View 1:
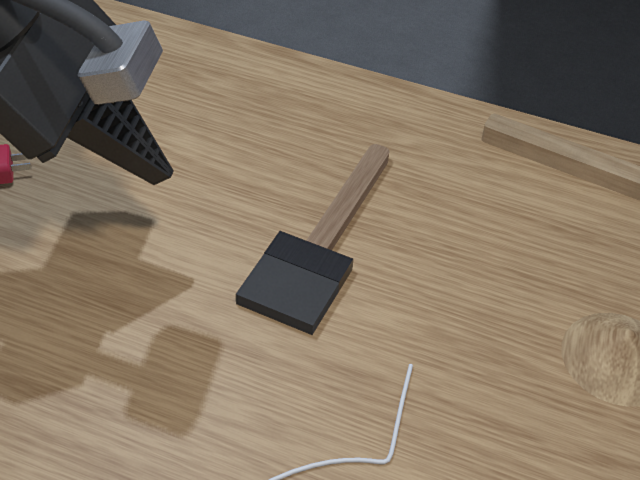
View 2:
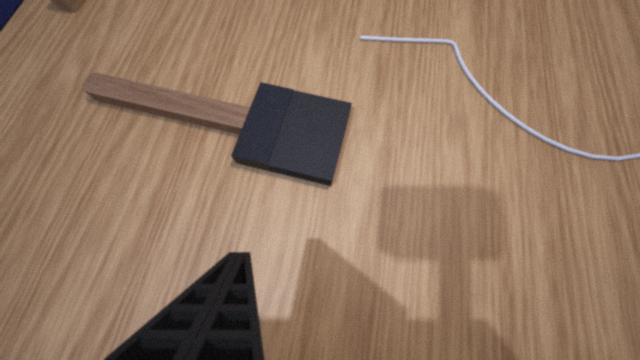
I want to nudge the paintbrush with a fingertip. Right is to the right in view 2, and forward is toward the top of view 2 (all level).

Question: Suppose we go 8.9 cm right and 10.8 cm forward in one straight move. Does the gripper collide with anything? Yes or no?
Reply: No
